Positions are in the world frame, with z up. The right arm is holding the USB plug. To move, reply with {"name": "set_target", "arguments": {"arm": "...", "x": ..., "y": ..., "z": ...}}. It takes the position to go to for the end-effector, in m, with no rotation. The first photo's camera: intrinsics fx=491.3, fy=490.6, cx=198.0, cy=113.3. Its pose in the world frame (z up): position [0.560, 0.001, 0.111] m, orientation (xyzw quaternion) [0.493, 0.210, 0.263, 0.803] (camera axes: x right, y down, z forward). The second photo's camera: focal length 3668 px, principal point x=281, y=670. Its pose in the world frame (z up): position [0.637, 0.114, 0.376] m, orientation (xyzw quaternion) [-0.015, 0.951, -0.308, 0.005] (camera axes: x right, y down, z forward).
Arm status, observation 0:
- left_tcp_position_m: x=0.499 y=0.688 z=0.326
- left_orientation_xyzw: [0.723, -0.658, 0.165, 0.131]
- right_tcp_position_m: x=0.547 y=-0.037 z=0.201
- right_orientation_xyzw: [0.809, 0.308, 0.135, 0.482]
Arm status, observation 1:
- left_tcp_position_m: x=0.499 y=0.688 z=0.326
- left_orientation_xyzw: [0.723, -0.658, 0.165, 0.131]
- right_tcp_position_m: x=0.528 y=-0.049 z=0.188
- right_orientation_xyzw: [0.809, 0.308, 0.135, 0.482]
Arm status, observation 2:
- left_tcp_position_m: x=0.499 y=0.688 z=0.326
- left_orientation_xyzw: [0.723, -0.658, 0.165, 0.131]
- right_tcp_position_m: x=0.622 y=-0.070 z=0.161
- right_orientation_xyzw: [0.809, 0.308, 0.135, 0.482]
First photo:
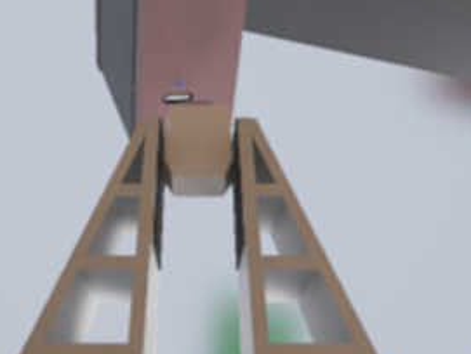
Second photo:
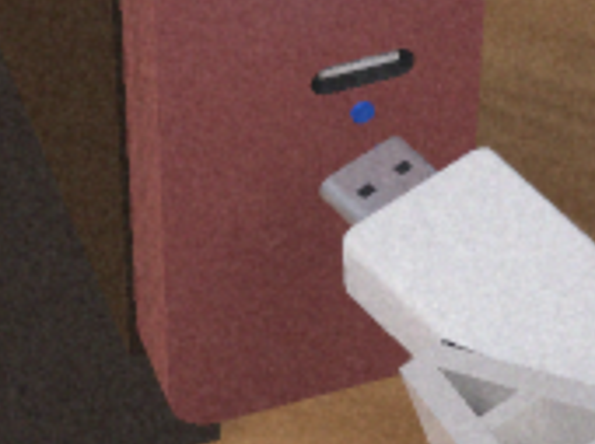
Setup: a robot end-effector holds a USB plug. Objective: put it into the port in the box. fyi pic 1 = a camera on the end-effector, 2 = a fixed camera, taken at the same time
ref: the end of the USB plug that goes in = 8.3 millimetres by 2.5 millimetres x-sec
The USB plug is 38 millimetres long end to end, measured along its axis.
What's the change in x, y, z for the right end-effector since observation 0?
x=0.075 y=-0.033 z=-0.040

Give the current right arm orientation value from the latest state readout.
[0.809, 0.308, 0.135, 0.482]

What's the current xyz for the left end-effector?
x=0.499 y=0.688 z=0.326
